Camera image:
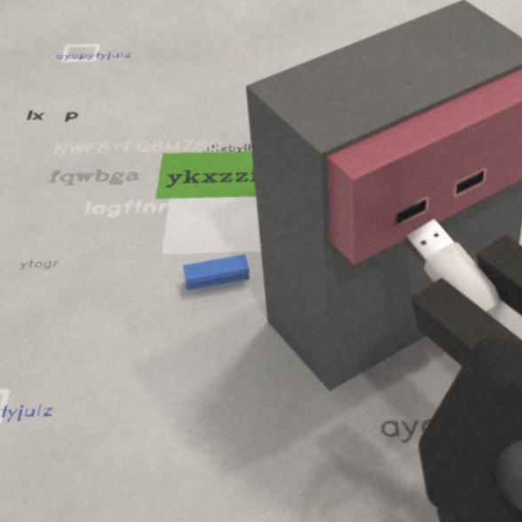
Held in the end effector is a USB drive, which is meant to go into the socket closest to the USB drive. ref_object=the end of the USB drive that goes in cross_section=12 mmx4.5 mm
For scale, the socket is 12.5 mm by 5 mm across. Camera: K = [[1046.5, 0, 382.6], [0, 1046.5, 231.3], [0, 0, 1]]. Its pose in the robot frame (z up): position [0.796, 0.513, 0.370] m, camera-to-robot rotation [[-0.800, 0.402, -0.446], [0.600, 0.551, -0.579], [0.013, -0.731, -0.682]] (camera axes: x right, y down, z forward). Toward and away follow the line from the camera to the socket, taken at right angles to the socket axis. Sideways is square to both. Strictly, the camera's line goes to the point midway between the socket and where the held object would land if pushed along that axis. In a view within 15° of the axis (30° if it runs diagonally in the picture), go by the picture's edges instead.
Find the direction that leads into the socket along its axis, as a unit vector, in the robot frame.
[0.00, -1.00, 0.00]

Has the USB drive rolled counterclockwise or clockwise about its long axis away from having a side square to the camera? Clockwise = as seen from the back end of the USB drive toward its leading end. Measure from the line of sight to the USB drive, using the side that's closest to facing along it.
Clockwise

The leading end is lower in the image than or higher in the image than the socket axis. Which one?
Lower

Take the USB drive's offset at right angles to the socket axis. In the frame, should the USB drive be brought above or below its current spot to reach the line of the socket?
Above

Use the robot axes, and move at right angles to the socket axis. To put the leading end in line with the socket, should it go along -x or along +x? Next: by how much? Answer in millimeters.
0 mm

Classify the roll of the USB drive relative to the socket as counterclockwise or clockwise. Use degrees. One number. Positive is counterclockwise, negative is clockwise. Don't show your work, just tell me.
9

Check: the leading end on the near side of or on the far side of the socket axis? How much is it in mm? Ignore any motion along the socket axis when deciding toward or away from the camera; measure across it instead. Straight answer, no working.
Far side, 4 mm

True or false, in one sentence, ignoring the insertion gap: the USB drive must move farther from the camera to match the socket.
False, it must not move farther from the camera.

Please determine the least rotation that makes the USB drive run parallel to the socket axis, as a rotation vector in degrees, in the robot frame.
[14, 0, 0]

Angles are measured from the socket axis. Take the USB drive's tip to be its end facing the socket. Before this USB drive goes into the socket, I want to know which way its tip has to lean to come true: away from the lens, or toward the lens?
Away from the lens

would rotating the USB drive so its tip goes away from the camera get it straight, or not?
yes

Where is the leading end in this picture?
(419, 230)

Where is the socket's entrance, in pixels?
(411, 211)

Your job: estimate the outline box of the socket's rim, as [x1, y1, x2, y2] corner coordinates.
[396, 198, 426, 224]

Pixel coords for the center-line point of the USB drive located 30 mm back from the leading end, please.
(473, 295)

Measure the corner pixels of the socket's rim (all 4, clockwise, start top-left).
(397, 213), (426, 198), (425, 209), (396, 224)

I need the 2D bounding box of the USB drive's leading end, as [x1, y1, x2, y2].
[404, 218, 434, 242]

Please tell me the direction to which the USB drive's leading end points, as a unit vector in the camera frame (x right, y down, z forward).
[-0.57, -0.71, 0.41]

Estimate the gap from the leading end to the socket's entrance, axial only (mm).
4 mm

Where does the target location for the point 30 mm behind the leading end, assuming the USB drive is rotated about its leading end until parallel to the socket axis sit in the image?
(477, 281)

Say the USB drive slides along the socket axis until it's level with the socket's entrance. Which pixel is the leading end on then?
(411, 223)
